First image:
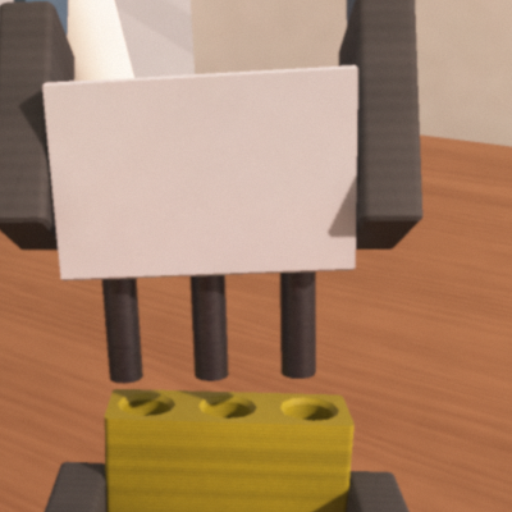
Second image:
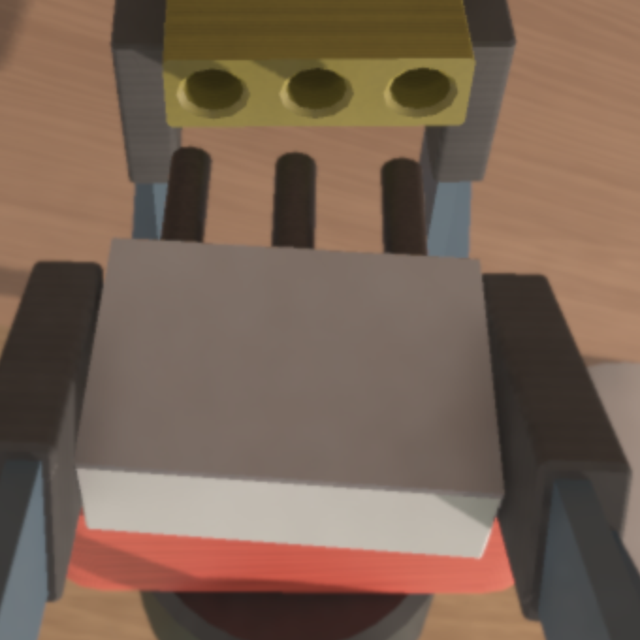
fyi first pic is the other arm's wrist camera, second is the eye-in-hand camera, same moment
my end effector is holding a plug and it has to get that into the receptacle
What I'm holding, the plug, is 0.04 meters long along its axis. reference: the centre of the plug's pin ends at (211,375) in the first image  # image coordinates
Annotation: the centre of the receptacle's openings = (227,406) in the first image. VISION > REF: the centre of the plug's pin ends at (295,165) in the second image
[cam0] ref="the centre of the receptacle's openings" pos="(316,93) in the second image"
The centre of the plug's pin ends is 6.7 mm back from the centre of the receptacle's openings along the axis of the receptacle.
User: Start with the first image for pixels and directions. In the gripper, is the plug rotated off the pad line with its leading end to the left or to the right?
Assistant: right
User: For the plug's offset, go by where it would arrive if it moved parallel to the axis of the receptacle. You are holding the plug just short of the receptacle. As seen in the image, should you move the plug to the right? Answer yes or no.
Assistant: Yes
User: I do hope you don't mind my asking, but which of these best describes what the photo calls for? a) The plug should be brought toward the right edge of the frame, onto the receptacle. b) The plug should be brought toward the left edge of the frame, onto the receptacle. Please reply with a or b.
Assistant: a
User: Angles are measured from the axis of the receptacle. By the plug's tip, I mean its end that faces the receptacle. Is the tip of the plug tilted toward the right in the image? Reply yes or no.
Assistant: yes
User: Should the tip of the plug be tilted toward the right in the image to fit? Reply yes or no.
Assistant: no
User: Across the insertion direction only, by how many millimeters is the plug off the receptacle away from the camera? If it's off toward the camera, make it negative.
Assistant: -5 mm
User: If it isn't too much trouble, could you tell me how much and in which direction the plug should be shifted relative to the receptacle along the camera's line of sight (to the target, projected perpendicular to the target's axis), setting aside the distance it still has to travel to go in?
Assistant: 5 mm away from the camera
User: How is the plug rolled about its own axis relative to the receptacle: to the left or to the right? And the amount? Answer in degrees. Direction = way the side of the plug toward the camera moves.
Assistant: 1 degree left
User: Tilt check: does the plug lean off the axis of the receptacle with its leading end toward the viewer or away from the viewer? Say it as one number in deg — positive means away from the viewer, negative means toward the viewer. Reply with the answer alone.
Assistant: 0
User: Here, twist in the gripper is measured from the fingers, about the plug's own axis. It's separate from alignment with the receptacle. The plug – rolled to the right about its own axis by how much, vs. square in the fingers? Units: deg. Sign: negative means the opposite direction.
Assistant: 0
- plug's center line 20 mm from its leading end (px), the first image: (205,233)
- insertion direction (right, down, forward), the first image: [-0.01, 0.96, 0.28]
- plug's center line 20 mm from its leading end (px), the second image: (290,317)
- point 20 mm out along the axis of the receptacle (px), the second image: (326,235)
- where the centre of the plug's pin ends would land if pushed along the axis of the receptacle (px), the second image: (293,121)
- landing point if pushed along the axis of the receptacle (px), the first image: (210,419)
